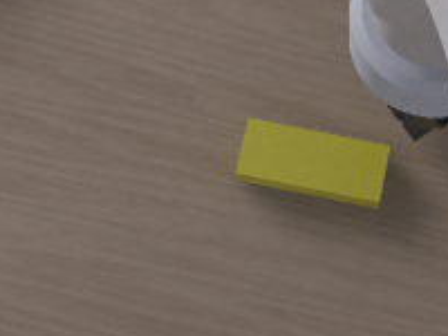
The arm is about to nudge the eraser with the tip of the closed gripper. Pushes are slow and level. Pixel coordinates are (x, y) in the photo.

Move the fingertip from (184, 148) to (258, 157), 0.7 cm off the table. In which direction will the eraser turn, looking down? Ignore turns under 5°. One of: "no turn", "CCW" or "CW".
no turn
